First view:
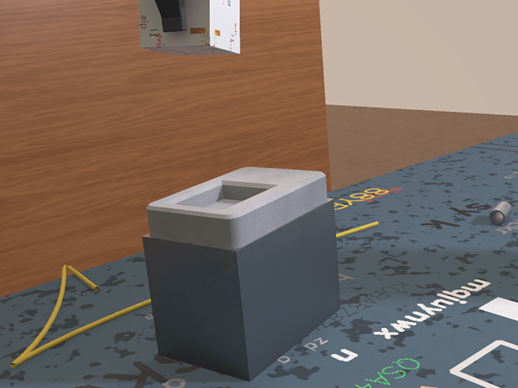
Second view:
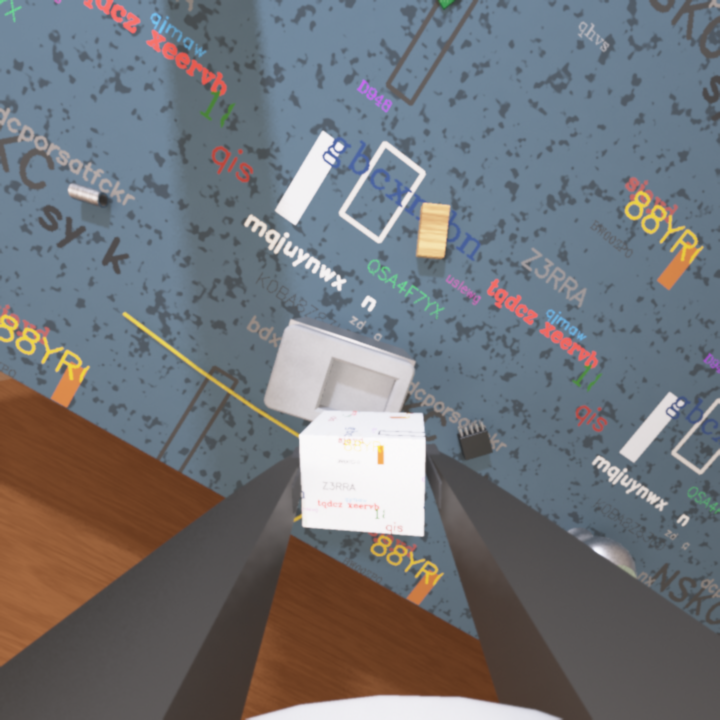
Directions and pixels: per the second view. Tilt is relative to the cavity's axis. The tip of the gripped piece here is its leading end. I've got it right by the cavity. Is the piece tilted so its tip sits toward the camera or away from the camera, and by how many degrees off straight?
Tip away from the camera, 3°
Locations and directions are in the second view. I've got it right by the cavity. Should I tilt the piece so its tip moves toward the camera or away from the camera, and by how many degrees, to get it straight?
Tip toward the camera, 3°
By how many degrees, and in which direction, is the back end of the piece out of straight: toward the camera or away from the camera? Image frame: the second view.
3°, toward the camera
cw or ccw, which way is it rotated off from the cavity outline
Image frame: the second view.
ccw
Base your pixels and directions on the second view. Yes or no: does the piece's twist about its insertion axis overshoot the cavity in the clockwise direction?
No
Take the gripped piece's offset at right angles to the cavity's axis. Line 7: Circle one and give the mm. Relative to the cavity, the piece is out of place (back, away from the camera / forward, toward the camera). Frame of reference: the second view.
Back, away from the camera, 4.5 mm
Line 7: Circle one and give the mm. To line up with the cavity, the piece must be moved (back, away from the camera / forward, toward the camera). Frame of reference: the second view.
Forward, toward the camera, 4.5 mm
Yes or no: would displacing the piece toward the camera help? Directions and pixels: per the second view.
Yes
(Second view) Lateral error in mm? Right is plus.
7.7 mm
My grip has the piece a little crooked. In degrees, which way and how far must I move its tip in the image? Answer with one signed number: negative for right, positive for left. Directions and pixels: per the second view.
9°
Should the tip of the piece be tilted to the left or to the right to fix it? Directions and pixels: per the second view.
The tip should be tilted to the left.
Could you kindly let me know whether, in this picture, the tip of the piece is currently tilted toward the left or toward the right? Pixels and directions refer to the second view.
The tip is tilted toward the right.
